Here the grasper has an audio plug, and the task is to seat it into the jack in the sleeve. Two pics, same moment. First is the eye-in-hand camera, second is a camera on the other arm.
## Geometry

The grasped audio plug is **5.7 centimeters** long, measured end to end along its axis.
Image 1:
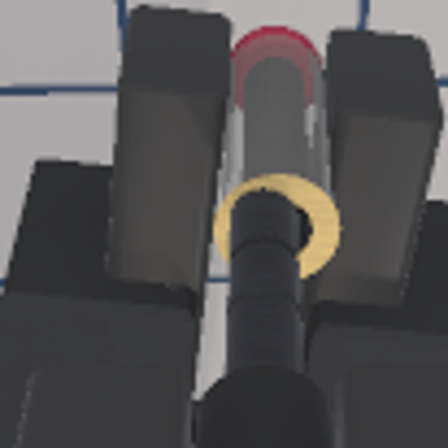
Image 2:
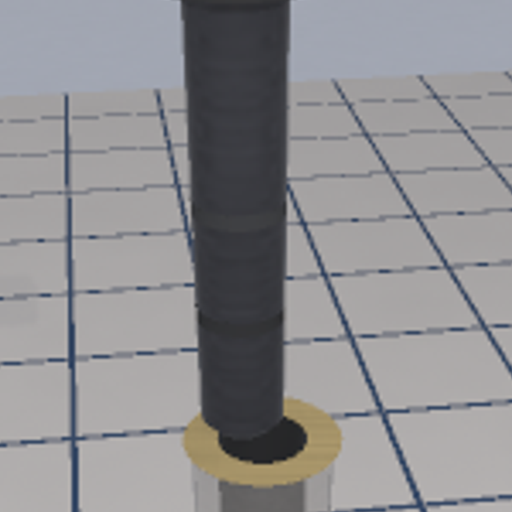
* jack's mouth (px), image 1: (277, 230)
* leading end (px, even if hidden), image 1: (263, 212)
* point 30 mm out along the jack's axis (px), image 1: (280, 437)
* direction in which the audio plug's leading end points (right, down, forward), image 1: [0.01, -0.68, 0.74]
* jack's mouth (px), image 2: (262, 438)
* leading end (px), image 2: (242, 422)
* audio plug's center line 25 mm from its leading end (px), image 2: (236, 73)
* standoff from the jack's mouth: 0.2 mm
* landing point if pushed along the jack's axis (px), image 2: (242, 424)
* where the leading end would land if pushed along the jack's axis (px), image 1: (263, 211)

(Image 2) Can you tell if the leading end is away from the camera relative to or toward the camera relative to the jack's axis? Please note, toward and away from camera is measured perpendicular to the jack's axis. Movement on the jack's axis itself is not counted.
away

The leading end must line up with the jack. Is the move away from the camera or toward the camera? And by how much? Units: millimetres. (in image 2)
toward, 2.0 mm

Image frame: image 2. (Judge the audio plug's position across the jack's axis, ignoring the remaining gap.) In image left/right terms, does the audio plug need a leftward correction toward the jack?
No

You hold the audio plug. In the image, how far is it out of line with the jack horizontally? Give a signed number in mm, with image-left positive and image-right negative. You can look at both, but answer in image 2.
+1.5 mm
